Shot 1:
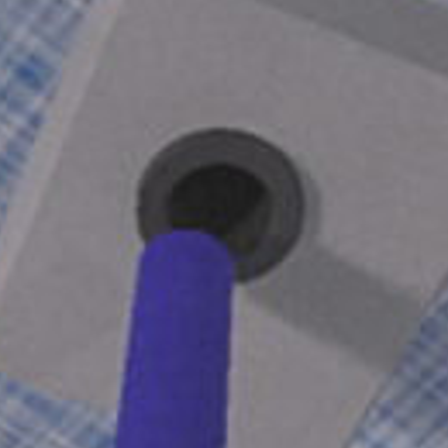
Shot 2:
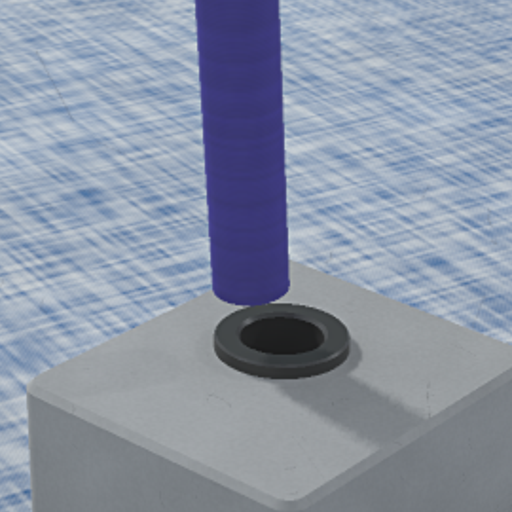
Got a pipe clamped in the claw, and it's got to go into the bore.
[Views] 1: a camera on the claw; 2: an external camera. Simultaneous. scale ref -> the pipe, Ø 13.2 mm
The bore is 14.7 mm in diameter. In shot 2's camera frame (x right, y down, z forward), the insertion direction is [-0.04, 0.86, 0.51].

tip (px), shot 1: (185, 271)
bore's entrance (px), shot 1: (220, 214)
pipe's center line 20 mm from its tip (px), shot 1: (177, 359)
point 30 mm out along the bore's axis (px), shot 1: (221, 325)
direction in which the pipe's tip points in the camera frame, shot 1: [0.06, -0.59, 0.81]
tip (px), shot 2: (251, 286)
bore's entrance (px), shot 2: (282, 333)
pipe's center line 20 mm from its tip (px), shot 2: (245, 180)
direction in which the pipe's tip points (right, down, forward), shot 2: [0.02, 0.82, 0.57]
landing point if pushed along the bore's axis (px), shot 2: (250, 337)
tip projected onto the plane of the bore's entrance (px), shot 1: (186, 236)
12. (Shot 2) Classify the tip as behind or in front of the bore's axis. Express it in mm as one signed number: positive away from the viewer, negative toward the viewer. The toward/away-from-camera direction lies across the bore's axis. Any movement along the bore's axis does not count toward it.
-2
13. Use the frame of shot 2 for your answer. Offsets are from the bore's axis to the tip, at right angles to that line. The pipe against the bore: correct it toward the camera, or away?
away
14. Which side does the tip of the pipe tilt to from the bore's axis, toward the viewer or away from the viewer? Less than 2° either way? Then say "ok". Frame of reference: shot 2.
away
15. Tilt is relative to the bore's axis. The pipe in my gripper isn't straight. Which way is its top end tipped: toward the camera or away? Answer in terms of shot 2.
Toward the camera.
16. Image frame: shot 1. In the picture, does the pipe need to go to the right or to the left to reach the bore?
It needs to go to the right.
